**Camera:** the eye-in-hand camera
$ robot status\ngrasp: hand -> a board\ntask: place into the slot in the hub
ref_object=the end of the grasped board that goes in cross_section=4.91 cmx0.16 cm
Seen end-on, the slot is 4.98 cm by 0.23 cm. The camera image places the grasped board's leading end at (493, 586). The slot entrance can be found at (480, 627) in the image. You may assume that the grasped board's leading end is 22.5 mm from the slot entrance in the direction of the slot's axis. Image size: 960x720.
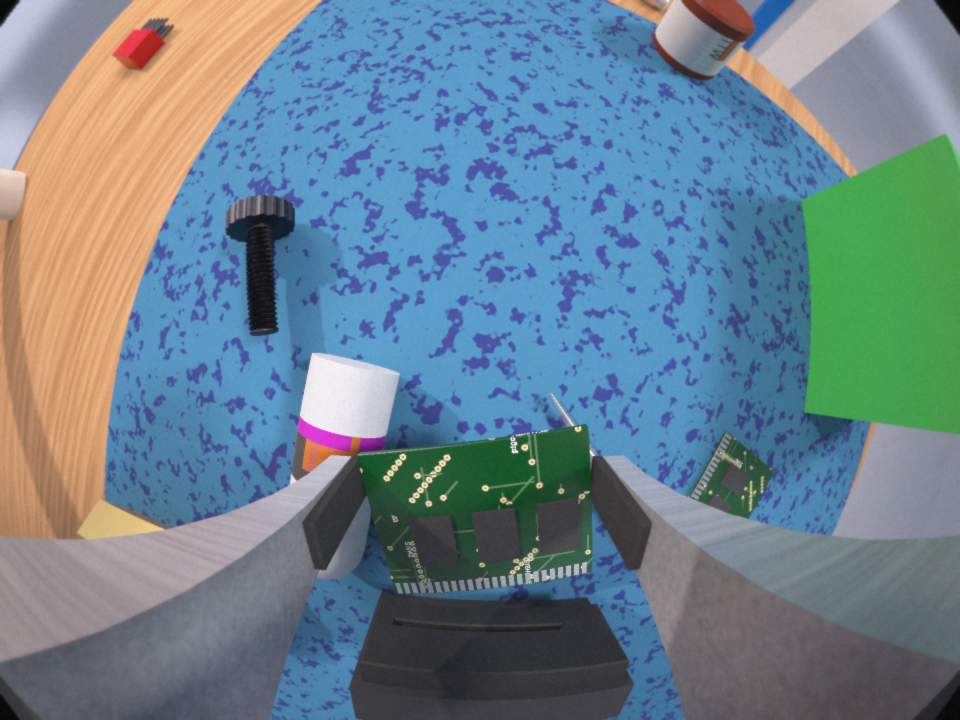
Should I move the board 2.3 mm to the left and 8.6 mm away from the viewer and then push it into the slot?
No. Swing the board's tail end 12 degrees to the right and 8 degrees away from the viewer, pivoting on its leading end. Turn it 3 degrees anticlockwise, as seen from its tail end. Then make that move, and slide it straight in.
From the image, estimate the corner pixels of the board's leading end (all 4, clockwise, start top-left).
(399, 590), (588, 569), (590, 573), (398, 594)
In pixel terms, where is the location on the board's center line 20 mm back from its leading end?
(483, 522)
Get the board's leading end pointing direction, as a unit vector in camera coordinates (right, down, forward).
[0.14, 0.99, 0.10]
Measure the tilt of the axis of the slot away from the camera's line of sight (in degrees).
48
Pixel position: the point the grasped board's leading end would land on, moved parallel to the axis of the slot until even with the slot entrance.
(485, 647)
